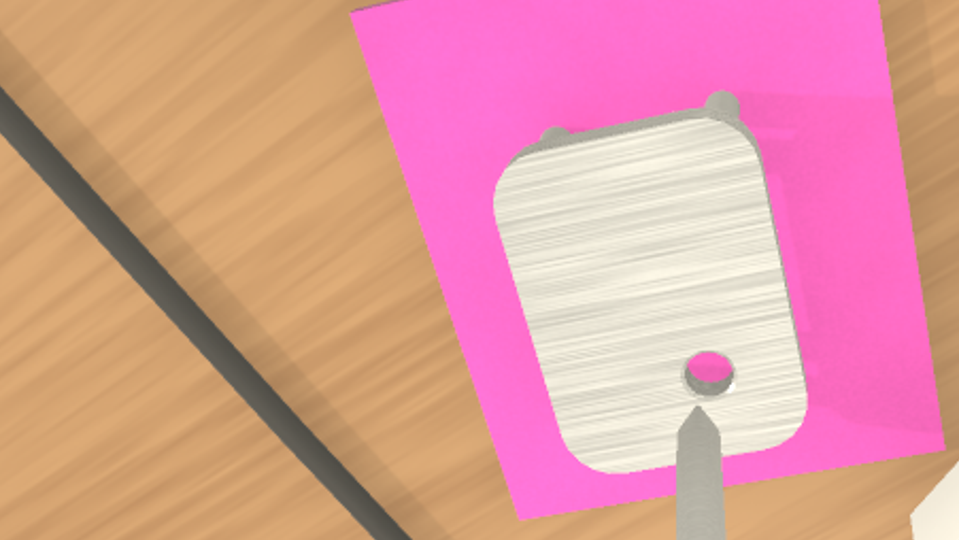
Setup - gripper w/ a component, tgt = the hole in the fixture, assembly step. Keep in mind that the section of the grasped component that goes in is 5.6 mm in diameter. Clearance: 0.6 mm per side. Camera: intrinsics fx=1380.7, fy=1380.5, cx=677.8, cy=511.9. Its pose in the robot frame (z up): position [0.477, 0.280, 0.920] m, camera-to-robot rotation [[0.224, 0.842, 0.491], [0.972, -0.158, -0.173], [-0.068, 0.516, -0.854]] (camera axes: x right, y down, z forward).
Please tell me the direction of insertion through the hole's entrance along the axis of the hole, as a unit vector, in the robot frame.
[0.00, 0.00, -1.00]
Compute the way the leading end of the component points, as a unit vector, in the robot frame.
[-0.01, -0.07, -1.00]
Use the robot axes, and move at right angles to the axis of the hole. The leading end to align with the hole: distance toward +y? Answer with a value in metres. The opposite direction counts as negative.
0.0012
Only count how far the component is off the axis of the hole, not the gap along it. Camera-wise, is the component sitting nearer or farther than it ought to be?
farther
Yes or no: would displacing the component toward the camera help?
Yes
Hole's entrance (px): (708, 376)
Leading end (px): (697, 408)
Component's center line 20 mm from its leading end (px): (699, 482)
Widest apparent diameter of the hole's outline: 49 px
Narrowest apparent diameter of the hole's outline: 44 px
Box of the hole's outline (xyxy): [684, 353, 733, 398]
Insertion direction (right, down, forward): [0.07, -0.52, 0.85]
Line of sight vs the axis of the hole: 25.6 degrees
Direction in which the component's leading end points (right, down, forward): [0.00, -0.51, 0.86]
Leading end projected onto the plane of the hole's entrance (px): (701, 380)
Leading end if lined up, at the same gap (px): (705, 403)
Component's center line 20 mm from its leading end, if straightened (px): (688, 483)
